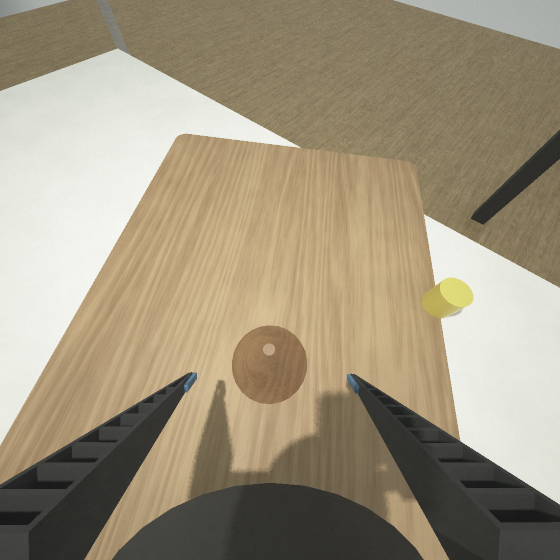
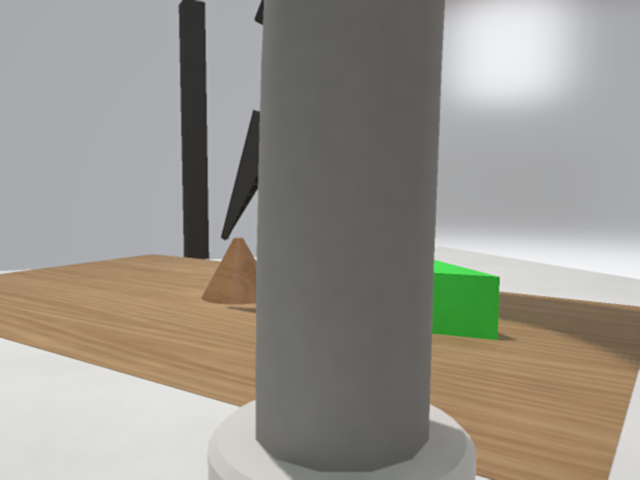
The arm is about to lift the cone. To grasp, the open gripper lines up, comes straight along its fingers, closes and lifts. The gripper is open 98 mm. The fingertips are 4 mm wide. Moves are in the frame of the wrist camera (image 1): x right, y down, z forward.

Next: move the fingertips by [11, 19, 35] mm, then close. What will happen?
A finger catches its edge, and pushes it aside.

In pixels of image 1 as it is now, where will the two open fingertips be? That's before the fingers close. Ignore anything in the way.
[226, 381] and [348, 382]

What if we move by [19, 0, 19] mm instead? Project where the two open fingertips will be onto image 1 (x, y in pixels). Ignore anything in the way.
[232, 365] and [365, 366]

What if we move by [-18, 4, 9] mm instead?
[176, 376] and [317, 378]

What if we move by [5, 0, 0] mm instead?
[204, 375] and [353, 377]

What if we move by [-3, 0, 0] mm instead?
[193, 375] and [342, 377]

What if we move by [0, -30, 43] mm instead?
[214, 319] and [332, 321]

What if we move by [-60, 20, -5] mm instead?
[99, 410] and [255, 411]

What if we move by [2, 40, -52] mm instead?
[160, 513] and [381, 512]

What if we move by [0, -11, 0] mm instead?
[197, 359] and [346, 360]
